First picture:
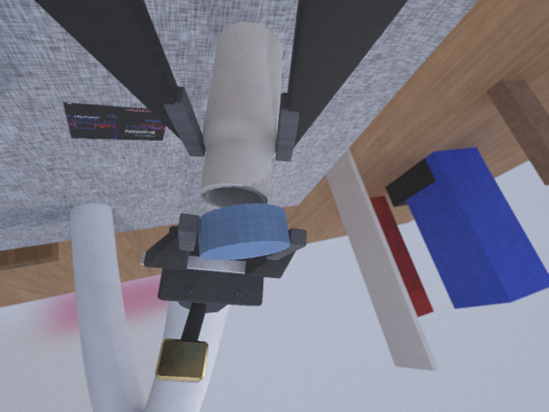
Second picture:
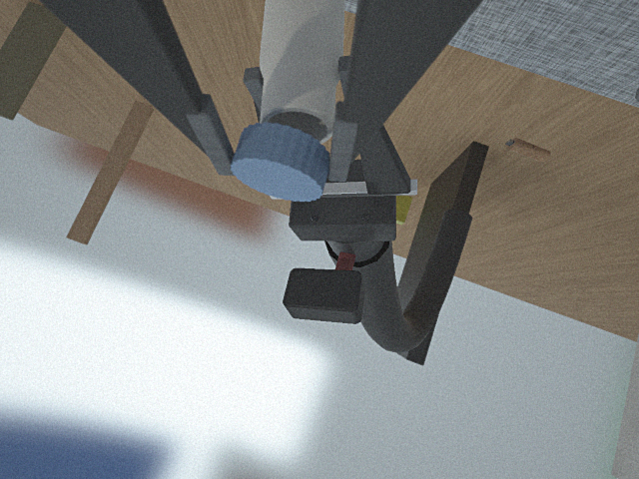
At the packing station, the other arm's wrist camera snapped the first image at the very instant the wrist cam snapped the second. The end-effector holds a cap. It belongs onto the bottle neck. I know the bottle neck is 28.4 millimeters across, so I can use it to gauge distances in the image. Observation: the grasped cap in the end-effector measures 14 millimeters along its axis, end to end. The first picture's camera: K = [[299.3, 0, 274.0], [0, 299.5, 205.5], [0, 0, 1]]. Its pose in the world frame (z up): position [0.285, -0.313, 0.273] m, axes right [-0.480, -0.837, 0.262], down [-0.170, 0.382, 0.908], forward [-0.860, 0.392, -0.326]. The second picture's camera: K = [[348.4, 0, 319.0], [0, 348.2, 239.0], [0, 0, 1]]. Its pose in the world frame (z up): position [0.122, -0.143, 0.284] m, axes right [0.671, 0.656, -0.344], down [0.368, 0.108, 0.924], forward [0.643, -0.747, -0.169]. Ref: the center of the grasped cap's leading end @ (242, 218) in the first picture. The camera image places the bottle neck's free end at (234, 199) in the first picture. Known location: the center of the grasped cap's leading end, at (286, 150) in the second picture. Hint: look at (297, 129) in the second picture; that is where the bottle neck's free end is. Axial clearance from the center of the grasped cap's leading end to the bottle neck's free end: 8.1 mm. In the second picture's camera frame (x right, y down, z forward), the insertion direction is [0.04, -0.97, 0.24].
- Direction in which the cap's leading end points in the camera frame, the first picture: [-0.14, -0.94, 0.31]
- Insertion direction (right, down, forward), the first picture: [0.05, -0.93, 0.36]
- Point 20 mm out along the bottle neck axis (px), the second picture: (293, 178)
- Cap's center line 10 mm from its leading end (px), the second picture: (279, 173)
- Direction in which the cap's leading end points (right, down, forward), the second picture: [0.23, -0.94, 0.24]
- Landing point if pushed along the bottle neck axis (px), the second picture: (287, 130)
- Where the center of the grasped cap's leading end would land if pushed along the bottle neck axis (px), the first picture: (243, 199)
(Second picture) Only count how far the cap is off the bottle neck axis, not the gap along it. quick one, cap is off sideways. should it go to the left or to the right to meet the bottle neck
to the right
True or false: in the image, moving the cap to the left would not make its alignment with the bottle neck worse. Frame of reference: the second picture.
False
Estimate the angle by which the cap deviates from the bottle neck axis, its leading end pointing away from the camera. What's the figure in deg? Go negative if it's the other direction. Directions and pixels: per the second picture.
-1
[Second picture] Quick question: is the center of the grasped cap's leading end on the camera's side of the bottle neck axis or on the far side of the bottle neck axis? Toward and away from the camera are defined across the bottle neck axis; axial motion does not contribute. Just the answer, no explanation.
Far side
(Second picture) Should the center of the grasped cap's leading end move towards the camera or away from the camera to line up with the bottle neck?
Towards
